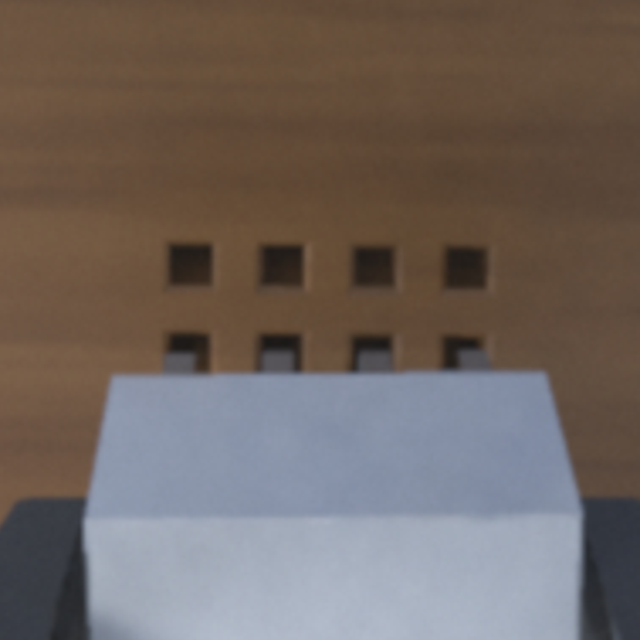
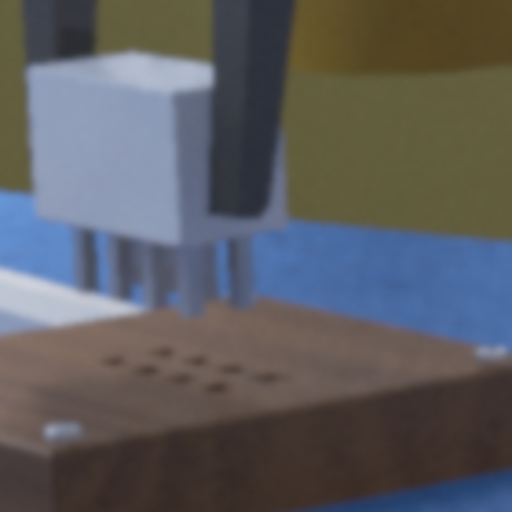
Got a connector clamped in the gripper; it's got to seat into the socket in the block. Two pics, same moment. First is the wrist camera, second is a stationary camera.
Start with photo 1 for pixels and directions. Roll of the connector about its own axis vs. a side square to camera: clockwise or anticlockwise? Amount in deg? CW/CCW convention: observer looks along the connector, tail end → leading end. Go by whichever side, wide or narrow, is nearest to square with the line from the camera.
2° clockwise
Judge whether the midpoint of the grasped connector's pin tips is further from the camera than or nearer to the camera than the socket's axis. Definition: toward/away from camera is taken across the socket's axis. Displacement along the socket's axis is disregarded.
Further
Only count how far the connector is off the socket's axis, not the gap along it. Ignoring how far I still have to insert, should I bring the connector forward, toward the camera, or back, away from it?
I should bring it forward.
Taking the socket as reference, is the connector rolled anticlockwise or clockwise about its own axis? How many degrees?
1° anticlockwise
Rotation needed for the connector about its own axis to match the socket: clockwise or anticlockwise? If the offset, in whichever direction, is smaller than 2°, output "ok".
ok
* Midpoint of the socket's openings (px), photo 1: (328, 313)
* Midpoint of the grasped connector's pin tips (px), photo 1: (326, 413)
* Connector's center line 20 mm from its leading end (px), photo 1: (331, 551)
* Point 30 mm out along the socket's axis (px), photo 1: (335, 498)
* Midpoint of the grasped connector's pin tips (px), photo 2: (164, 299)
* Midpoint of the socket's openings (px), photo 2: (193, 369)
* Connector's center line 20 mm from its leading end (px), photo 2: (156, 150)
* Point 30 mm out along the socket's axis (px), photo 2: (182, 146)
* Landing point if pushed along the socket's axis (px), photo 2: (167, 373)
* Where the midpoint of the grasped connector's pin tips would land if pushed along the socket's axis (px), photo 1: (325, 356)
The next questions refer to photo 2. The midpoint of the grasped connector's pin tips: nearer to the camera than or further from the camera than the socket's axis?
Nearer
